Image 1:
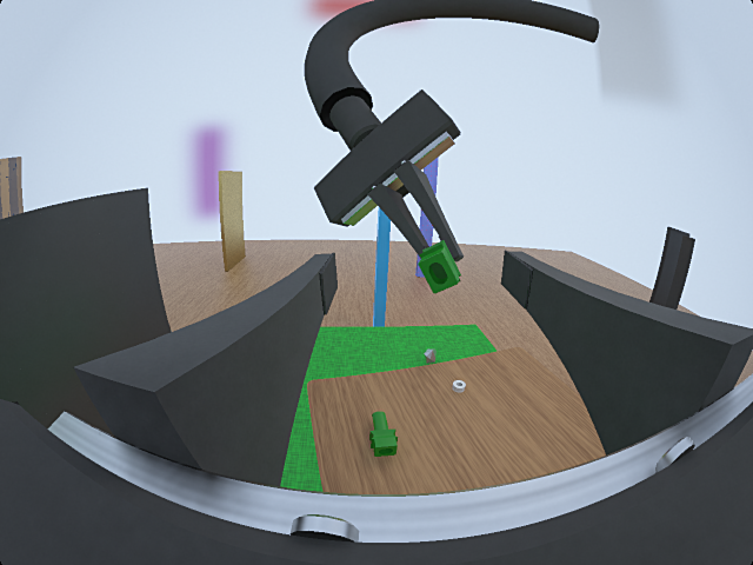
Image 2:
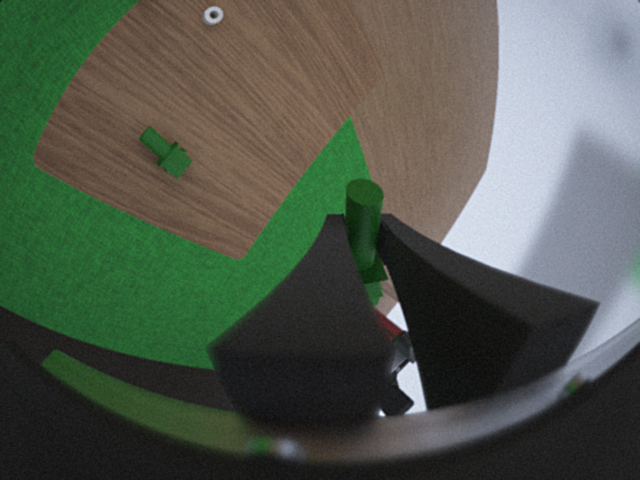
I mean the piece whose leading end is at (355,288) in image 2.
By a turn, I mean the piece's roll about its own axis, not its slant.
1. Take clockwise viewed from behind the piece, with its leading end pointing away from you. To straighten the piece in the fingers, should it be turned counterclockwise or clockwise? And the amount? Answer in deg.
Clockwise, 9°
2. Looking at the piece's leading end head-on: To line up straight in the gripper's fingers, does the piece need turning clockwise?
No
